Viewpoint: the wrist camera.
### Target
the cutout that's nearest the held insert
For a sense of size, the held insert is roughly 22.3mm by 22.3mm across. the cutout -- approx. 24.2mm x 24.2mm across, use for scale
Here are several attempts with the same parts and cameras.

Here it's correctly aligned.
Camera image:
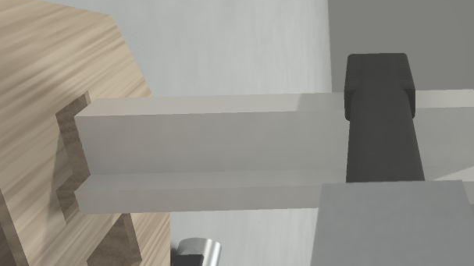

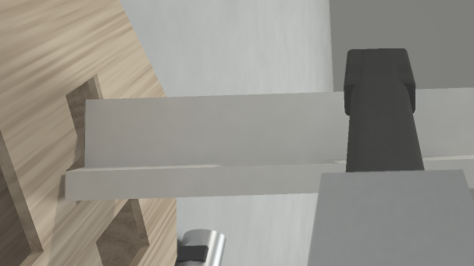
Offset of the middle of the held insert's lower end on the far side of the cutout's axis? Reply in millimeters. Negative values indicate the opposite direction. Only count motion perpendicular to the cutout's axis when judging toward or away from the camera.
0

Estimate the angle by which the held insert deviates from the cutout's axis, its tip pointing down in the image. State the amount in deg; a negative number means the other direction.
0

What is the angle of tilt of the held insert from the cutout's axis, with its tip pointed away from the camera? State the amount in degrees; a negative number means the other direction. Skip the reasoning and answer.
1

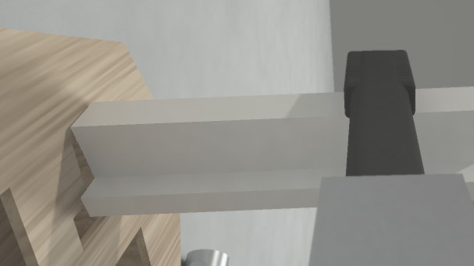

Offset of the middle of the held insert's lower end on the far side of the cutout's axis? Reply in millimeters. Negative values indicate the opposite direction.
-4

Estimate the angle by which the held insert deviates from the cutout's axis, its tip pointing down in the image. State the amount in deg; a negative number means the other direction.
1

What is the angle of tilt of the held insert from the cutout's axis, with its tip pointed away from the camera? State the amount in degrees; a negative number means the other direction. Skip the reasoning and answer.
0

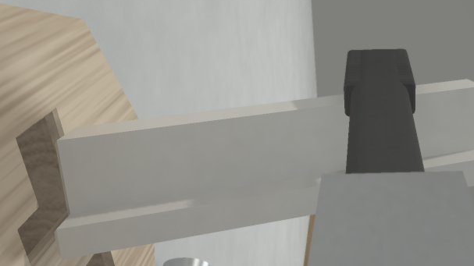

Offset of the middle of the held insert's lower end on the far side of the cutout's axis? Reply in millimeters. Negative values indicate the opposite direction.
2

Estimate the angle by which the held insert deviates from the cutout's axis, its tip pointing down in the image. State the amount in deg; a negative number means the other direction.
6

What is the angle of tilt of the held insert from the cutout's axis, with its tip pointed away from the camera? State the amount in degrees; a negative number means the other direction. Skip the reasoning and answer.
-8

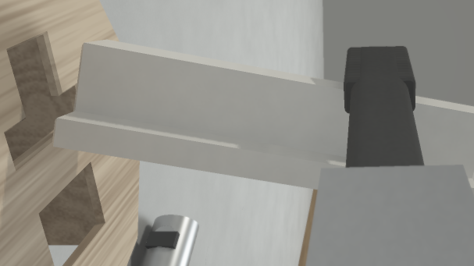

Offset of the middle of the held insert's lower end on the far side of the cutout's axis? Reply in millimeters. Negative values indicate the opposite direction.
3

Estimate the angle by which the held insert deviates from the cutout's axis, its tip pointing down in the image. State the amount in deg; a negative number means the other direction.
-10

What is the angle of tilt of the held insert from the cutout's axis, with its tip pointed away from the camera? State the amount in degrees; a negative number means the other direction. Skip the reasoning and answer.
-4

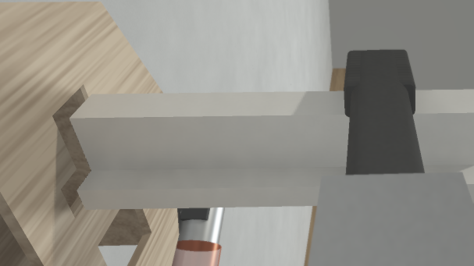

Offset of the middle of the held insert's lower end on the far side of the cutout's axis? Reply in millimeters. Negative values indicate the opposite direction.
0

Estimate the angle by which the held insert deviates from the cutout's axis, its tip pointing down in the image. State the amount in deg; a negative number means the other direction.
0

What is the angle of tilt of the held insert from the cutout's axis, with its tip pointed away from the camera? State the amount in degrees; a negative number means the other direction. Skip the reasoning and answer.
0

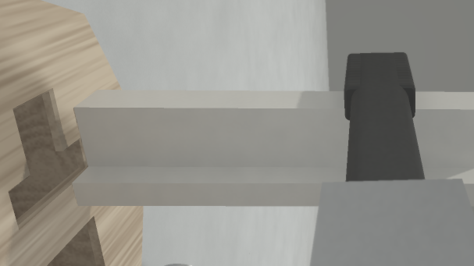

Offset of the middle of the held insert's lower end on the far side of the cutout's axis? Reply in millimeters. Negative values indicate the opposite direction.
5

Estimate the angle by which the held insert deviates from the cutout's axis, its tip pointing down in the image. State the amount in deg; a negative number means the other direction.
-2

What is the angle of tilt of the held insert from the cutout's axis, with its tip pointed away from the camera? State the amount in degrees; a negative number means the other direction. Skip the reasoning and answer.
-1

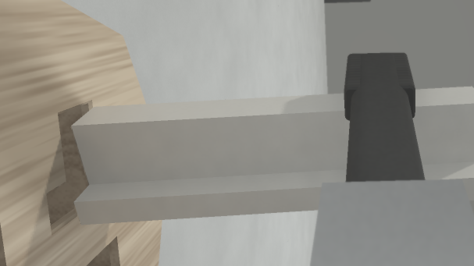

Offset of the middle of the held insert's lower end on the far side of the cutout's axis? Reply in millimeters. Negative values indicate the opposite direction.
2

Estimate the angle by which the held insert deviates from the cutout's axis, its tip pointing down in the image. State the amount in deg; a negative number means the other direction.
1

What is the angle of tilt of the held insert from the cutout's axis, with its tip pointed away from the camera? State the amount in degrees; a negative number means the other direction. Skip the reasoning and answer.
-1
